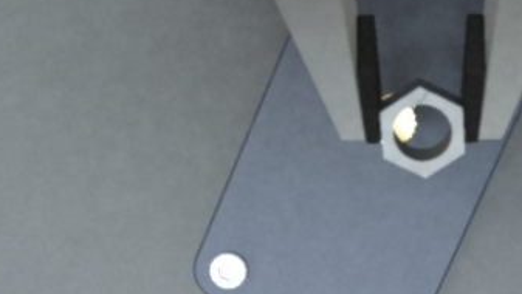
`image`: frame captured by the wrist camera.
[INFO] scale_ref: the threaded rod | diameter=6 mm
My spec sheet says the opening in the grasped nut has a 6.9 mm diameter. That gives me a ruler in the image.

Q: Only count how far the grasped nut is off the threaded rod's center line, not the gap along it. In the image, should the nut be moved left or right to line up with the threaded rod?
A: Left

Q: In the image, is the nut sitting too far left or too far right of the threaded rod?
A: Right

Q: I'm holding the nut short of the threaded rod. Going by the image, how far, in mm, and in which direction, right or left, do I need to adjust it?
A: 3.7 mm, left

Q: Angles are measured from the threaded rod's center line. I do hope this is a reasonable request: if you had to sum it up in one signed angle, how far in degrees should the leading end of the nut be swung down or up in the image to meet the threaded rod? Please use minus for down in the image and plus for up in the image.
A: -12°

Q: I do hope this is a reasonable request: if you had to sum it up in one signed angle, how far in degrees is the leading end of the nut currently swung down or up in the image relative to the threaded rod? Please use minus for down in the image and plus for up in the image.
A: +12°

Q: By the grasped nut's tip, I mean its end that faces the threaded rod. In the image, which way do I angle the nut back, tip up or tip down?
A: Tip down
